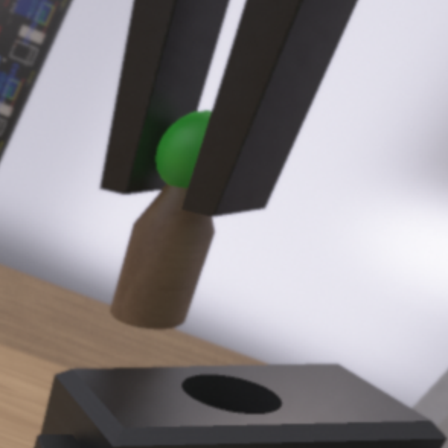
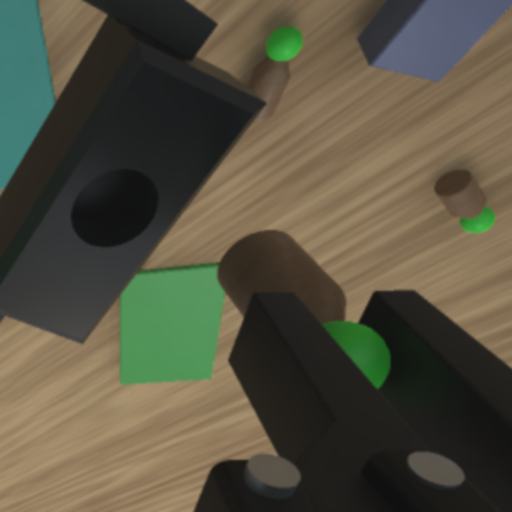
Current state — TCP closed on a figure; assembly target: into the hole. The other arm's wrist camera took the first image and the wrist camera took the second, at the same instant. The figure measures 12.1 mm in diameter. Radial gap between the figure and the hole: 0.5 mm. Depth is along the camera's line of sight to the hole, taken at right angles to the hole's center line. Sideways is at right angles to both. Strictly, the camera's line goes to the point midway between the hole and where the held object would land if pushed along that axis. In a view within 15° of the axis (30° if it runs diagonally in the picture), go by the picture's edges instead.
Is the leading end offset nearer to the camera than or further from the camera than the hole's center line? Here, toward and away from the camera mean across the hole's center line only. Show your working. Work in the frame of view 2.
View 2: leading end at (255, 262), hole at (114, 209)
View 1: leading end at (146, 317), hole at (230, 393)
Let g be the gap along the axis, d the offset away from view 2's camera, and s the offset to the right in view 2
s ≈ 11.5 mm
In view 2 it looks 19.0 mm out along the axis: 0.53 g + 0.84 d - 0.07 s = 19.0
In view 1 it looks 9.1 mm out along the axis: 0.93 g + 0.37 d - 0.09 s = 9.1
Solving: g = 2.0 mm, d = 22.3 mm
Answer: Further

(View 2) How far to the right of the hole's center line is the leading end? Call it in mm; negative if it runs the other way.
11.5

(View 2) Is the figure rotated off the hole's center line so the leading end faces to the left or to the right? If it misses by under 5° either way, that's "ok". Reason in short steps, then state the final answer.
Leading end at (255, 262)
10 mm back along its center line: (284, 296)
If it were straight, that would be at (284, 296)
The difference has a component of 0.0 px to the right
At about 7.72 px/mm, that's 0.0 / 7.72 = 0.0 mm
Its rear end leans asin(0.0 / 10) = 0° that way
Answer: ok
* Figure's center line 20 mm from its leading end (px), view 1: (183, 193)
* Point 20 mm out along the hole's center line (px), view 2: (156, 277)
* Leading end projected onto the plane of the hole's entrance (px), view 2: (250, 256)
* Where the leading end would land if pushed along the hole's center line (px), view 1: (142, 329)
